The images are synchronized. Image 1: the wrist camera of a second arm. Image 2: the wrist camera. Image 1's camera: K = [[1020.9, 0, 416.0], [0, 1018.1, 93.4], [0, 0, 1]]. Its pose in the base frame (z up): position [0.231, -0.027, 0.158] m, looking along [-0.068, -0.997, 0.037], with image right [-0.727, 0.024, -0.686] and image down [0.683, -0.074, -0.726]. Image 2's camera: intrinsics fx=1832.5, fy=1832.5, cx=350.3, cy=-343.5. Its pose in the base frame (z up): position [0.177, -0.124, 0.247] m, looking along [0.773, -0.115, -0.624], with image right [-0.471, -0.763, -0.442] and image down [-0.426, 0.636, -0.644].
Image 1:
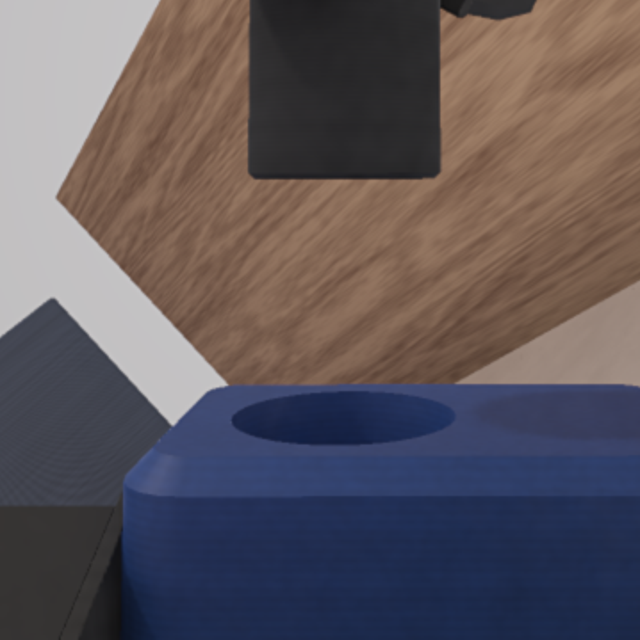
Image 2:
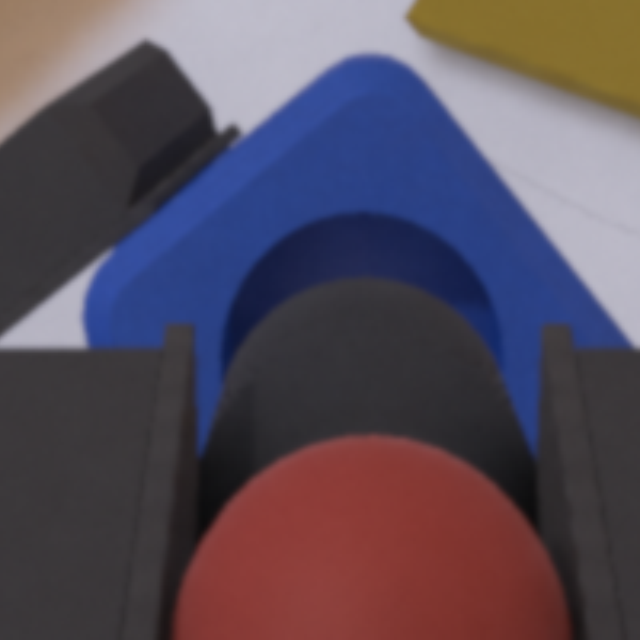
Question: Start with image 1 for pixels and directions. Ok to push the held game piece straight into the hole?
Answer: Yes. It's lined up and straight, so guide it straight in.
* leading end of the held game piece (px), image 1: [344, 178]
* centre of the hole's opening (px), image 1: [344, 415]
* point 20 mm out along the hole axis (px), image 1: [345, 164]
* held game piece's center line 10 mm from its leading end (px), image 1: [345, 56]
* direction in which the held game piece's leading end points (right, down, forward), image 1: [0.00, 1.00, -0.07]
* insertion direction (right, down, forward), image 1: [0.00, 1.00, -0.07]
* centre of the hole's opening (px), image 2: [362, 359]
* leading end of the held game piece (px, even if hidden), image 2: [364, 430]
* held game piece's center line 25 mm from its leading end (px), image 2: [369, 582]
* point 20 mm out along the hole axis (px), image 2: [364, 436]
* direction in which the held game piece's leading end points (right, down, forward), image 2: [0.00, 0.18, 0.98]
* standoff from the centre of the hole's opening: 18.8 mm
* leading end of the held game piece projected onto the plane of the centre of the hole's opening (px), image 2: [362, 359]
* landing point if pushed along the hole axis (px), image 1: [344, 415]
